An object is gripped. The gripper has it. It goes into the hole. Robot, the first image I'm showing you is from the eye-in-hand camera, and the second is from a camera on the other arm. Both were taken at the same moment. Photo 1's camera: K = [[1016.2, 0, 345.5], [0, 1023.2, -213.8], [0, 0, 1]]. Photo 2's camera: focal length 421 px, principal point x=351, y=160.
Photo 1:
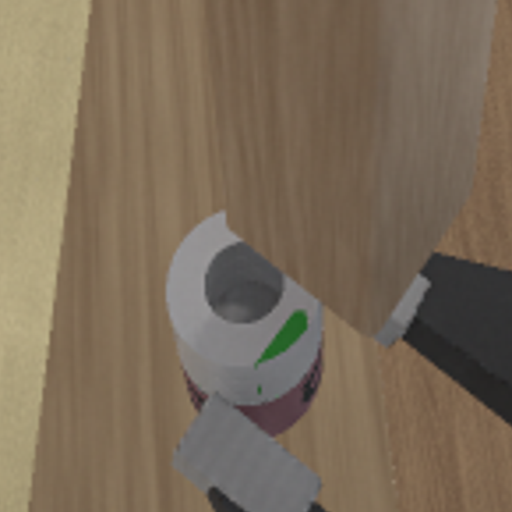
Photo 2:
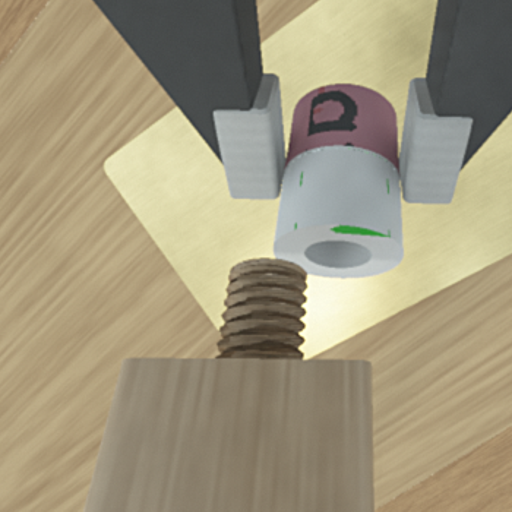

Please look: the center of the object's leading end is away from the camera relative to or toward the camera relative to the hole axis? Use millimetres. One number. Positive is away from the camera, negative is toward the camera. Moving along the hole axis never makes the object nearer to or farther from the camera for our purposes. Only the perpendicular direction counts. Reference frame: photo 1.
0.1
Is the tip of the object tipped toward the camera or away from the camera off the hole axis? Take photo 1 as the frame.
away
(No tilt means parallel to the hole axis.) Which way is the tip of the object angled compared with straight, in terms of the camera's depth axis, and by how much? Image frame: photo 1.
Away from the camera, 2.6°
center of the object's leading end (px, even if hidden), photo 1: x=349, y=246
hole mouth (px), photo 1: x=244, y=281
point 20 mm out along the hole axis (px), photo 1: x=235, y=207
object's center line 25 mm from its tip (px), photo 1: x=351, y=152
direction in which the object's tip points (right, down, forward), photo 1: [0.00, 0.72, 0.69]
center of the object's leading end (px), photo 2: x=269, y=272
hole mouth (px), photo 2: x=338, y=255
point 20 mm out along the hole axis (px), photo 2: x=330, y=400
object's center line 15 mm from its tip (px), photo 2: x=254, y=411
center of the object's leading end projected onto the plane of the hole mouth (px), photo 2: x=277, y=219
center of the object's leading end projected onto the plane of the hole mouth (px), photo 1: x=349, y=272
